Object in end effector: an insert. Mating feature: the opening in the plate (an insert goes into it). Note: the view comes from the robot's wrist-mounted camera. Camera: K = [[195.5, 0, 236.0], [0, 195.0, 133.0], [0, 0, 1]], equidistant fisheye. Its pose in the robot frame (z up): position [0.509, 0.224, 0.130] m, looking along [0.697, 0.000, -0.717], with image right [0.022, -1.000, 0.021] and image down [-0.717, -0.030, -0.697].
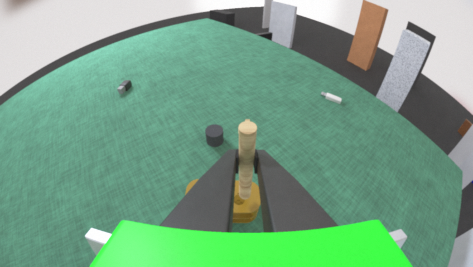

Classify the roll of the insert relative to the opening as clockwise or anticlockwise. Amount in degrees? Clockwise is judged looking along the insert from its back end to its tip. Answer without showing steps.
0°
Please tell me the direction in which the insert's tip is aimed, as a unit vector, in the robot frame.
[0.01, -0.03, -1.00]
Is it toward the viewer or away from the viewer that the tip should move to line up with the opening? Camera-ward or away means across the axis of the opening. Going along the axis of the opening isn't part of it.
Toward
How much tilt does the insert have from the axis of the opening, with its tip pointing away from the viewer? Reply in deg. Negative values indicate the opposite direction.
0
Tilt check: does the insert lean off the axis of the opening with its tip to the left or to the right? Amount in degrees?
Right, 2°
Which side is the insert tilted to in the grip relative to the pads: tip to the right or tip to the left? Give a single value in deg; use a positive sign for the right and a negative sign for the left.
0
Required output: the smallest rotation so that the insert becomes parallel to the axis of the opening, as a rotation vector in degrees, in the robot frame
[2, 0, 0]
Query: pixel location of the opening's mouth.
(239, 199)
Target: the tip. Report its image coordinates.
(244, 194)
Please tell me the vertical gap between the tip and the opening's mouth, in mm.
9.9 mm
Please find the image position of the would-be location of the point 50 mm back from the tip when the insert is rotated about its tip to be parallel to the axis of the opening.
(248, 165)
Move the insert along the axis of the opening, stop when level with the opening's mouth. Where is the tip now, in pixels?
(244, 198)
